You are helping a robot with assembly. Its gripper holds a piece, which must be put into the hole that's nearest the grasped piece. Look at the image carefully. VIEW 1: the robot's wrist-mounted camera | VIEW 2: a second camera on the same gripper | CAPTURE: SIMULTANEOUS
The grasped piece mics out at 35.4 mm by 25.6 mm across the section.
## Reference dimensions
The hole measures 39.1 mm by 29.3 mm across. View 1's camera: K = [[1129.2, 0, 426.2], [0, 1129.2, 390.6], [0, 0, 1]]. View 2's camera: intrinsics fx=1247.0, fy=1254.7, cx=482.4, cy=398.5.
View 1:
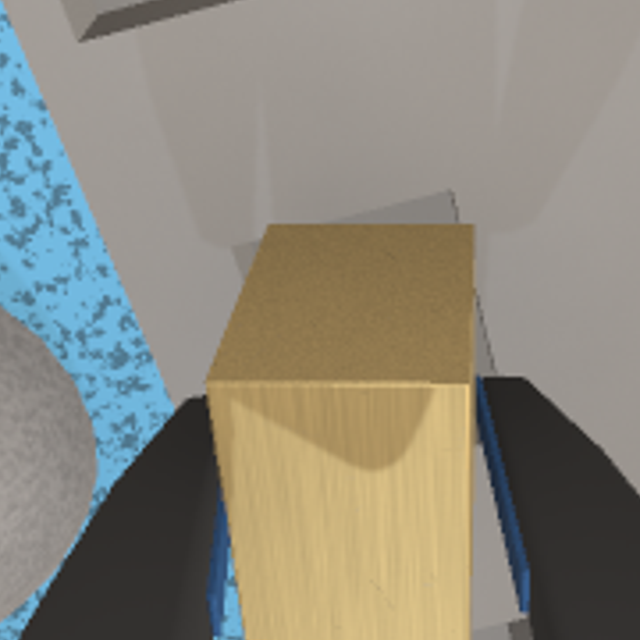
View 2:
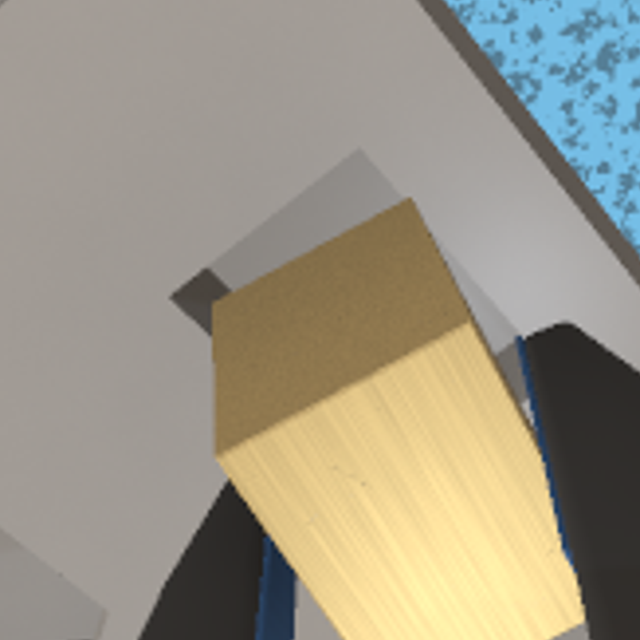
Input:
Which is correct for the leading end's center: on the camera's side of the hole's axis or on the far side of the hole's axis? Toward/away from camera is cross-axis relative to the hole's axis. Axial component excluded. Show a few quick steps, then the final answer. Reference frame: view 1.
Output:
View 1: leading end at (377, 346), hole at (379, 347)
View 2: leading end at (382, 371), hole at (370, 338)
Let g be the gap along the axis, d the offset away from view 1's camera, and s the offset to the right in view 1
s ≈ -0.2 mm
In view 1 it looks -0.2 mm out along the axis: 0.48 g + 0.88 d = -0.2
In view 2 it looks 3.9 mm out along the axis: 0.49 g - 0.77 d + 0.42 s = 3.9
Solving: g = 4.2 mm, d = -2.5 mm
So: camera's side
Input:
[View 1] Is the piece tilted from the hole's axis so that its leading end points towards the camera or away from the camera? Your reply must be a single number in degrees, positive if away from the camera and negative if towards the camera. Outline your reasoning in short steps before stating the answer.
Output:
Leading end at (377, 346)
30 mm back along its center line: (354, 485)
If it were straight, that would be at (391, 476)
The difference has a component of 7.0 px away from the camera
At about 7.49 px/mm, that's 7.0 / 7.49 = 0.9 mm
Its rear end leans asin(0.9 / 30) = 2° that way, so its leading end points towards the camera
So: -2
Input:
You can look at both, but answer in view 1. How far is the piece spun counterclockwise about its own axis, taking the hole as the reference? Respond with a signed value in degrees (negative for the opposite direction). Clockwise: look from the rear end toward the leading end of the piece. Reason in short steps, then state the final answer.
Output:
Across its leading end, its midline runs from (281, 345) to (474, 347)
Matched to the hole, that would run from (285, 363) to (472, 329)
So it's rolled about 12° clockwise
So: -12
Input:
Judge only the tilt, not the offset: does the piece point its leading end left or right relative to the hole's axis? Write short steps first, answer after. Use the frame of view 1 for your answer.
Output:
Leading end at (377, 346)
30 mm back along its center line: (354, 485)
If it were straight, that would be at (391, 476)
The difference has a component of 38.1 px left
At about 9.14 px/mm, that's 38.1 / 9.14 = 4.2 mm
Its rear end leans asin(4.2 / 30) = 8° that way, so its leading end points right
So: right
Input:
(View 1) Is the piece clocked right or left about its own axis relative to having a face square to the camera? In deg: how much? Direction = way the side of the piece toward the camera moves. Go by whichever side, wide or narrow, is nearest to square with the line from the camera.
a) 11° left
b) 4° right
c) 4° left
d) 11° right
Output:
a
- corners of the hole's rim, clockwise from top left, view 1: (230, 247), (451, 189), (511, 437), (316, 485)
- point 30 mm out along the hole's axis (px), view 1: (392, 472)
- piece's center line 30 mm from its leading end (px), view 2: (421, 498)
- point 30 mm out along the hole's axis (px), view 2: (374, 482)
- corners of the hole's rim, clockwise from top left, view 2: (168, 296), (359, 147), (558, 378), (379, 500)
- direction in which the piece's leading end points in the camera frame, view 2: [-0.20, -0.44, 0.88]
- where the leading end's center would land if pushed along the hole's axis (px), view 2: (382, 353)
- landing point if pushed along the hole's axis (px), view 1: (376, 331)
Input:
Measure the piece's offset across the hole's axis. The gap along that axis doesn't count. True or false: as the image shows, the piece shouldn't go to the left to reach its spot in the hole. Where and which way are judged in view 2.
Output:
False
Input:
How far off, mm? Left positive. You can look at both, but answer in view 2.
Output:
-1.4 mm
